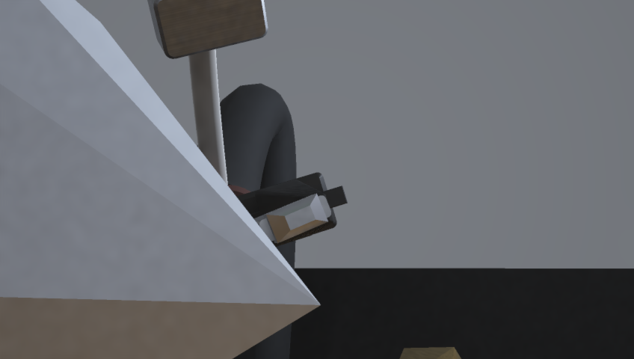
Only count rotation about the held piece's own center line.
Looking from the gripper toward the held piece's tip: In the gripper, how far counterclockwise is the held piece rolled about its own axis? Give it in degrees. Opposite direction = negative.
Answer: -5
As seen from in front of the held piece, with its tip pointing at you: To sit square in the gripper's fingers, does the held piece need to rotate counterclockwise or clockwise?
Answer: Clockwise
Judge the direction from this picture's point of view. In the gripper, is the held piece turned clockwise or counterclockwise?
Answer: Counterclockwise
